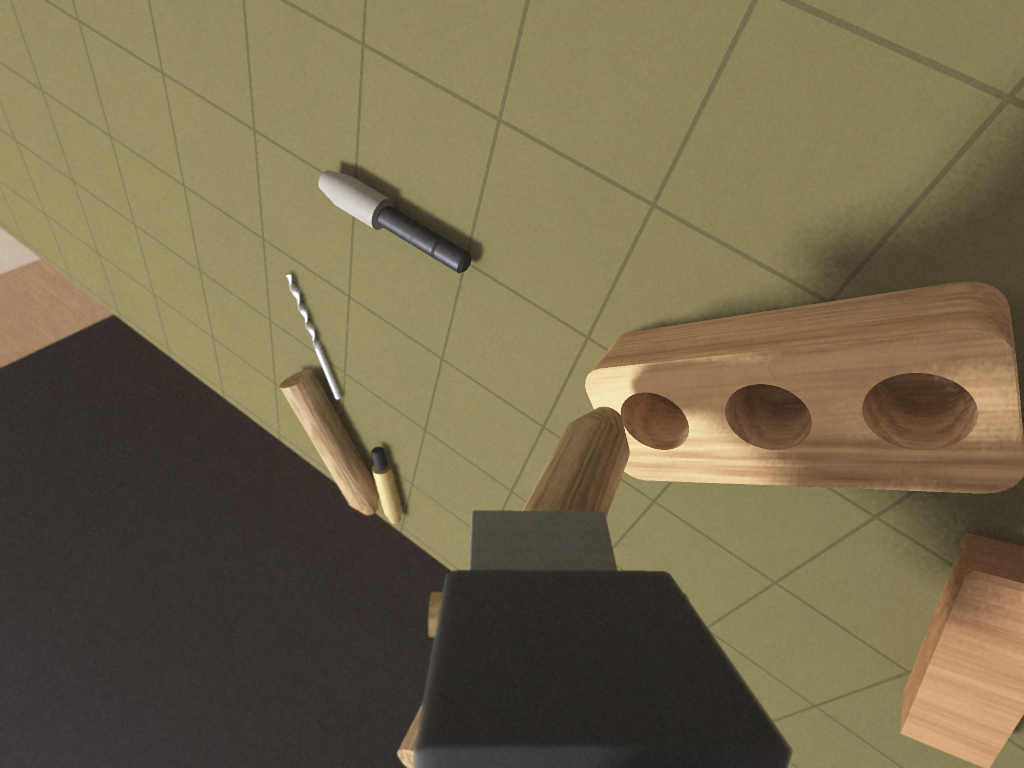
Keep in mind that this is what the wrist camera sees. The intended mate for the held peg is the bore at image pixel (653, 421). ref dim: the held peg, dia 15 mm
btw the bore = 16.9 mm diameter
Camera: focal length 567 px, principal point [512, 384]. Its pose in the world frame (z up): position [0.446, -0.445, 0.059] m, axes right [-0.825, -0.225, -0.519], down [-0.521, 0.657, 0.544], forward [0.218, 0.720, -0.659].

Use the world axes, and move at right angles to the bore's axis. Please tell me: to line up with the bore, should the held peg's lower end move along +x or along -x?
-x
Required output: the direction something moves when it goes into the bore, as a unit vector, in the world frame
[0.00, 0.00, -1.00]
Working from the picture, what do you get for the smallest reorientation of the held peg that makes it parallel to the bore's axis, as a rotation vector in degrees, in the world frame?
[-1, 8, 0]
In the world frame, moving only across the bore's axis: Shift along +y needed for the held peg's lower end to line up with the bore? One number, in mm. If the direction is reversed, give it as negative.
3.4
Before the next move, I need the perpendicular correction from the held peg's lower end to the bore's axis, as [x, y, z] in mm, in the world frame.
[-9.2, 3.4, 0.0]
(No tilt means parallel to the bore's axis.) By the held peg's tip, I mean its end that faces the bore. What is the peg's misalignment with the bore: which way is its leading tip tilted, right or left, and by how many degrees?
Left, 7.6 degrees
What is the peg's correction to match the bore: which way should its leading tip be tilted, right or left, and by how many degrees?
Right, 7.6 degrees
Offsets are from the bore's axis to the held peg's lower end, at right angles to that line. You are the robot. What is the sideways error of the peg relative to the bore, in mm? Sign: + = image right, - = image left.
-9.3 mm
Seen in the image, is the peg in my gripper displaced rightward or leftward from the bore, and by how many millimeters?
Leftward, 9.3 mm
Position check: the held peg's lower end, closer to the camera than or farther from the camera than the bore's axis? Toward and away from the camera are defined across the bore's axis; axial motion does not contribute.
Closer
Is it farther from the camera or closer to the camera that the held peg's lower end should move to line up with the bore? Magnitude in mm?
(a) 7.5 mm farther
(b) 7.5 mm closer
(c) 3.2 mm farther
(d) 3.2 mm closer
c
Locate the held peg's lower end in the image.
[607, 418]
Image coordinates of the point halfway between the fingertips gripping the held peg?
[533, 563]
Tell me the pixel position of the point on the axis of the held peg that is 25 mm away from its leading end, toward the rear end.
[570, 500]
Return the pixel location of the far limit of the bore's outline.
[639, 442]
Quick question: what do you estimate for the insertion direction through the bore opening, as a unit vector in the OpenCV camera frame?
[0.52, -0.54, 0.66]
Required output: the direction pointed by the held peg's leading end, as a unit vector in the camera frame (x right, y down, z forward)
[0.40, -0.60, 0.69]
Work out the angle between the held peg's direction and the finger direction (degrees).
24.6 deg
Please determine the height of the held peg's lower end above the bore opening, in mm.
10.6 mm
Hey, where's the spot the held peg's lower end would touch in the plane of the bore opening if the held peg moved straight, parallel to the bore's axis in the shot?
[625, 392]
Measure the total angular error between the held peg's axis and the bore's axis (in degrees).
7.7 deg
